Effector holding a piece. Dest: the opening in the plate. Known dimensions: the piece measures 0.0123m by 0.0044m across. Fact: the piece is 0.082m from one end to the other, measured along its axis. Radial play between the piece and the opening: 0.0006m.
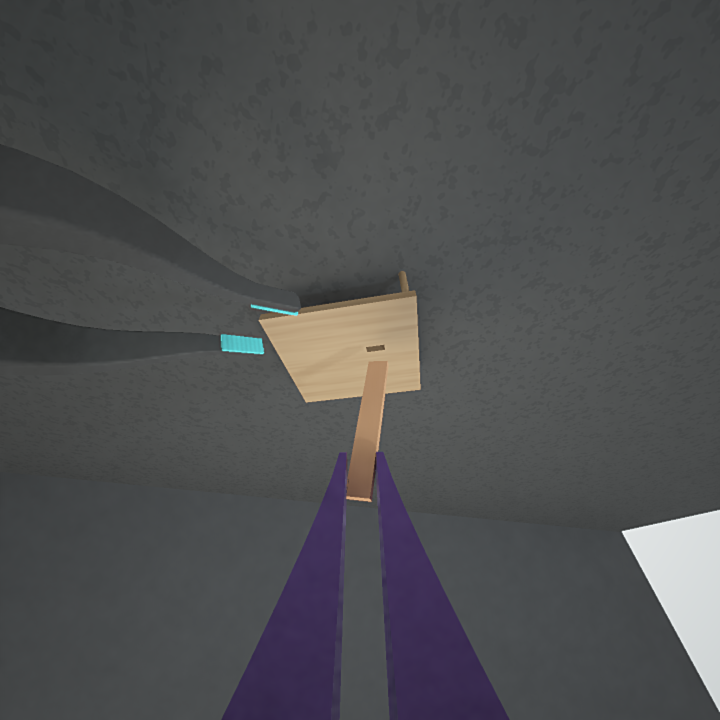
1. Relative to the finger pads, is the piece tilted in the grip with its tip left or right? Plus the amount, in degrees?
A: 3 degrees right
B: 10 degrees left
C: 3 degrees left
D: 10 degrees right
D
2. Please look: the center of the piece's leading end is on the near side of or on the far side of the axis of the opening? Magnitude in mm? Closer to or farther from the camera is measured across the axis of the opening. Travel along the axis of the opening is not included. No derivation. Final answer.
12.8 mm to the near side
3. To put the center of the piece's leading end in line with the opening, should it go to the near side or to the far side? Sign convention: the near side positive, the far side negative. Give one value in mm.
-12.8
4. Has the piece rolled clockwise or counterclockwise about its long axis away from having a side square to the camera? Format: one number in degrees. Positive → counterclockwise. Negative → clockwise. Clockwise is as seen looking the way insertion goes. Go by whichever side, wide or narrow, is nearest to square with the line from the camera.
+17
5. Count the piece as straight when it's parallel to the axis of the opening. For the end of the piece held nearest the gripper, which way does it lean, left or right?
left
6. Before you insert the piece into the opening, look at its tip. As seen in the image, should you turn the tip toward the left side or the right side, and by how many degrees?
The left side, 10 degrees
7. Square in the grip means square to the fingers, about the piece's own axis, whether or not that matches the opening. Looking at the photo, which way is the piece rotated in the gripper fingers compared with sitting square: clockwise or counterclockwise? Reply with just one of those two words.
counterclockwise
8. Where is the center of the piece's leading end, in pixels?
[378, 363]
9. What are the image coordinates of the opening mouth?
[375, 348]
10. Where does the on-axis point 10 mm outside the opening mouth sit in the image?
[376, 358]
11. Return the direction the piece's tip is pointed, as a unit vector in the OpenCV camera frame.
[0.16, -0.76, 0.63]
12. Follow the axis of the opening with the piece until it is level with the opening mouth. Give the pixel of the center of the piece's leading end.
[376, 335]
